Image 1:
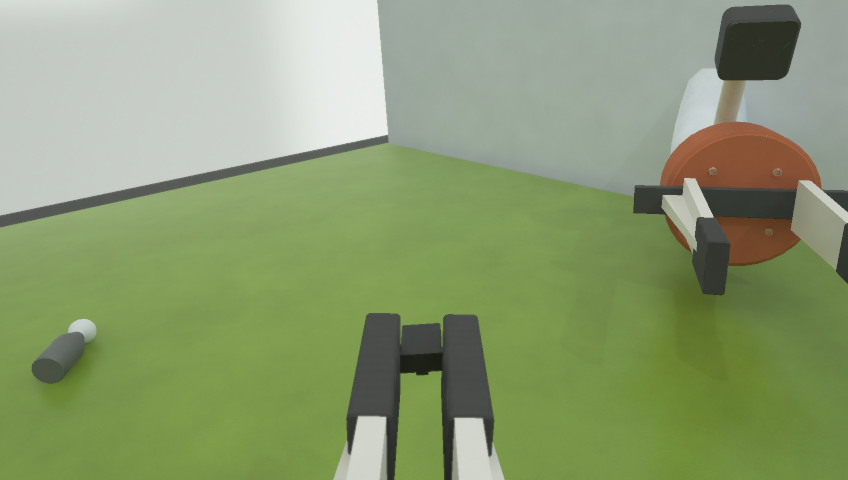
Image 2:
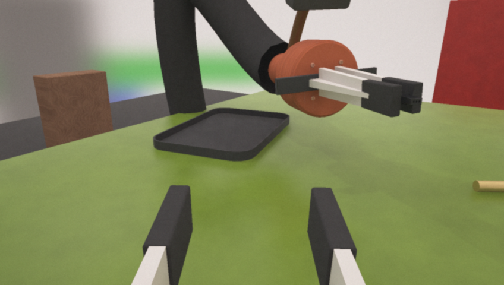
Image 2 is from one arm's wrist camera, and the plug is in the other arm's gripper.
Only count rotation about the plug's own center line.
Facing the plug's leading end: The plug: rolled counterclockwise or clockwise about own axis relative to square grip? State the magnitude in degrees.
clockwise, 5°

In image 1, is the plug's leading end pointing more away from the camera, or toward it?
away

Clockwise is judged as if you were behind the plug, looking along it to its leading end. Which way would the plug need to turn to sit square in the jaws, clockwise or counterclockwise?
clockwise
